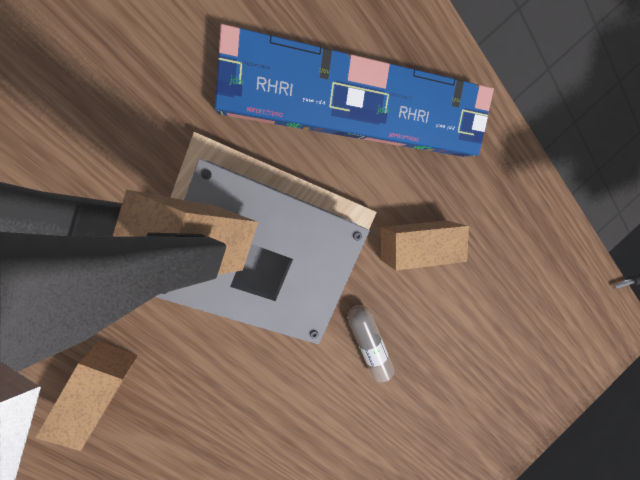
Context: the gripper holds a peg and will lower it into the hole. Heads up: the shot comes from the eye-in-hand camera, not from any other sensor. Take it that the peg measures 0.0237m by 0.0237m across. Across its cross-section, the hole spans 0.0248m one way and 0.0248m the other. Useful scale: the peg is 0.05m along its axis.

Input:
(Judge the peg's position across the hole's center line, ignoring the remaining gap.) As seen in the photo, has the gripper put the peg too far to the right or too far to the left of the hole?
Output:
It has put it too far to the left.
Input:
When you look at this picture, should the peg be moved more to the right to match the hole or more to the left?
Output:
right
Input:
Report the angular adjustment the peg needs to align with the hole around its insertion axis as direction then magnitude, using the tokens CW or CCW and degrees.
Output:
CW 4
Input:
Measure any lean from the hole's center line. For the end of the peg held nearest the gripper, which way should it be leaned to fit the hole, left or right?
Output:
right
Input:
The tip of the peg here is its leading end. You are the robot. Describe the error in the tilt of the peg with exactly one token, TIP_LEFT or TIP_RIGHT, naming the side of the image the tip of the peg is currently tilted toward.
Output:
TIP_RIGHT
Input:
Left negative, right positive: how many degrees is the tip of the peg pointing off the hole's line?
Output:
26°
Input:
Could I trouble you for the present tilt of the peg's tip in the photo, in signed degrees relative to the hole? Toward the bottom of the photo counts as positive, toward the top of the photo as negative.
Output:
+12°
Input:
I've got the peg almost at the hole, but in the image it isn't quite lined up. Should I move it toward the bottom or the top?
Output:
bottom
